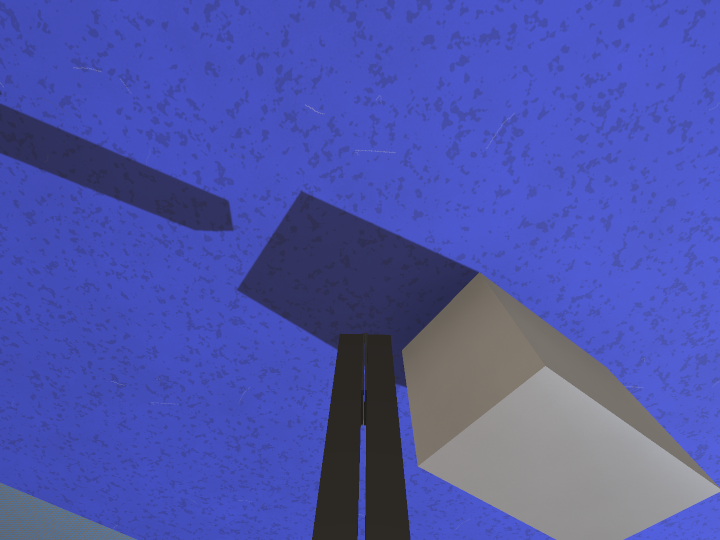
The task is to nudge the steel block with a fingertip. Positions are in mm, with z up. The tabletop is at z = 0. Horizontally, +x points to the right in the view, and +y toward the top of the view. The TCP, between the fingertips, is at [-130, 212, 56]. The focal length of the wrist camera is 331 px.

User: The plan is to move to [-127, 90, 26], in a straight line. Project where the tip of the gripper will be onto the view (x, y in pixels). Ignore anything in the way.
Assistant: [367, 481]

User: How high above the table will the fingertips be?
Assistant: 26 mm

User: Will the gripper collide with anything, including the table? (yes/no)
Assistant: no

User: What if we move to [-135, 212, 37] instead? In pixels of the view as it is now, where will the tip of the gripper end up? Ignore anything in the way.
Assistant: [352, 319]

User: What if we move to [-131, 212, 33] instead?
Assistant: [363, 314]

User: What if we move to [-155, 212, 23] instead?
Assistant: [310, 302]
